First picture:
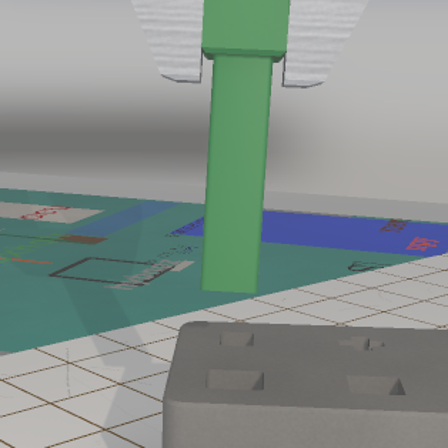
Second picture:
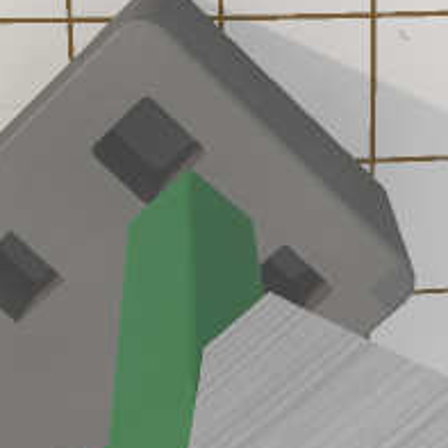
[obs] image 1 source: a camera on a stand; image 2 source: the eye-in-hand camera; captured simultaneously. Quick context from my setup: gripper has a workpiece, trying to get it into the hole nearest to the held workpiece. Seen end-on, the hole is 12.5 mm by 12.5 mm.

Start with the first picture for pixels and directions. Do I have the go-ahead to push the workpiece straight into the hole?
Not yet. Tilt the workpiece's back end 7° toward the camera, pivoting on its leading end. Shift the workpiece 2 mm right and 8 mm toward the camera. Then guide it straight in.
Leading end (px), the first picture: (228, 288)
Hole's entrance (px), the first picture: (234, 379)
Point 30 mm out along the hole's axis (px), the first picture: (239, 242)
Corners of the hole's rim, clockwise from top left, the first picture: (207, 369), (263, 371), (264, 390), (204, 388)
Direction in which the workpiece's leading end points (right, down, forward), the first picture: [-0.05, 0.98, 0.19]
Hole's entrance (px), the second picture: (147, 151)
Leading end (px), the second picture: (190, 226)
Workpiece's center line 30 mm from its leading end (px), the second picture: (194, 359)
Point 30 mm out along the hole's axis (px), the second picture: (123, 228)
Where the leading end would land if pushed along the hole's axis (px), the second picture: (197, 179)
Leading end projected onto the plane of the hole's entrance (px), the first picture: (226, 367)
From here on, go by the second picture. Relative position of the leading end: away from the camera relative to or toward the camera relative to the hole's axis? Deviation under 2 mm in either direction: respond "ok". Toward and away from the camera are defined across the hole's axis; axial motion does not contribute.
Away
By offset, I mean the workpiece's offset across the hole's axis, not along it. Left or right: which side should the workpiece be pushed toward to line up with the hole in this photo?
left
